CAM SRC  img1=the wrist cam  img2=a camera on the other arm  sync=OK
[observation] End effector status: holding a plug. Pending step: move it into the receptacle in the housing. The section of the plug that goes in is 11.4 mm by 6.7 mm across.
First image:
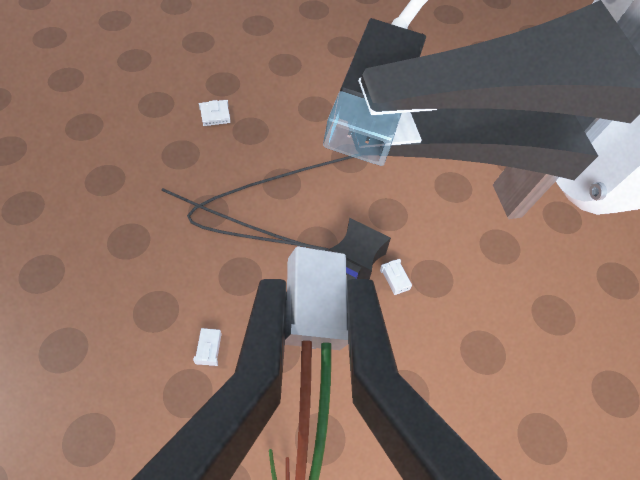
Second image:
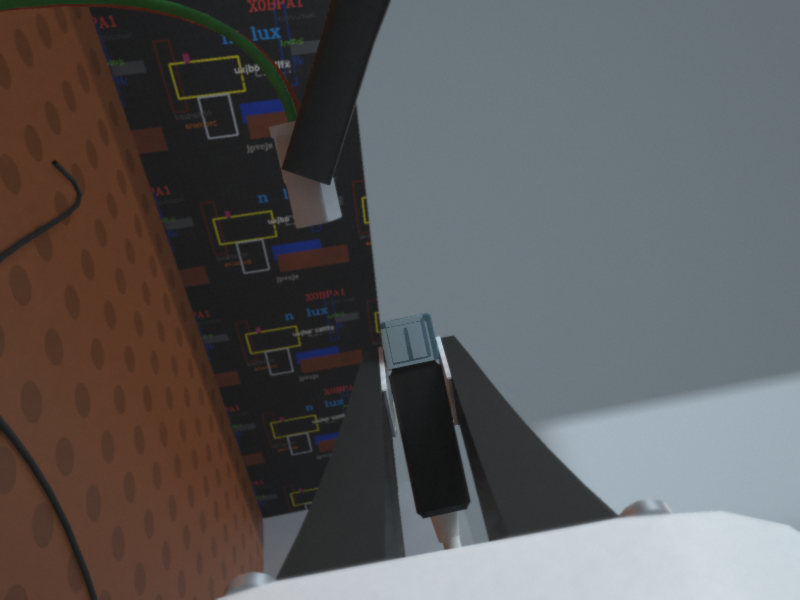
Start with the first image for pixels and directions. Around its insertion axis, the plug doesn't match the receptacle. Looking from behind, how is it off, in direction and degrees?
Clockwise by 13.3°
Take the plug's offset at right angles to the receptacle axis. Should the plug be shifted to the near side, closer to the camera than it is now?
Yes
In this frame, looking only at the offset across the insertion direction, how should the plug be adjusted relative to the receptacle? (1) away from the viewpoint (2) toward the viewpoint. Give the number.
2
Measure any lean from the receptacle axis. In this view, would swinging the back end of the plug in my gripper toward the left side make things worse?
No
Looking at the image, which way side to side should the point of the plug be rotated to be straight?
Right
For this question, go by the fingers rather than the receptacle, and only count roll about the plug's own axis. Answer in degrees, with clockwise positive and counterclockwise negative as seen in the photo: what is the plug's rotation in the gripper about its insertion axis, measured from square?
+19.4°
